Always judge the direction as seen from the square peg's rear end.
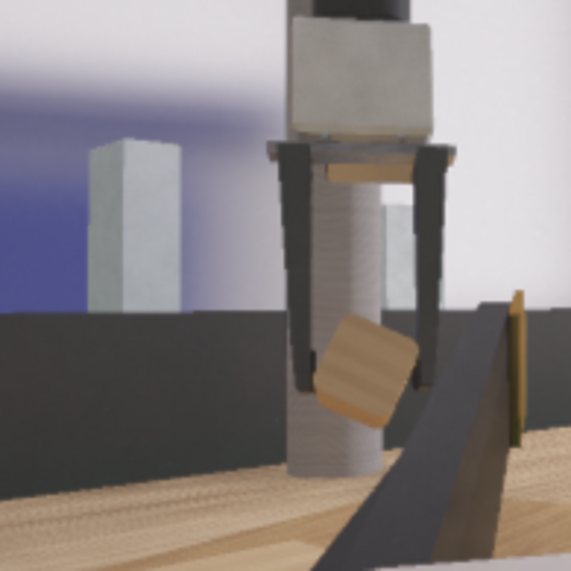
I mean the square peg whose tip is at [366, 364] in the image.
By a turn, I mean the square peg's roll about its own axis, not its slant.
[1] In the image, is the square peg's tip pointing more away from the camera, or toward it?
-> Toward

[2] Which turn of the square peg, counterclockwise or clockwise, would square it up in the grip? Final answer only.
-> Clockwise

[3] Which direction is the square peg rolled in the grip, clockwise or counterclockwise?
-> Counterclockwise
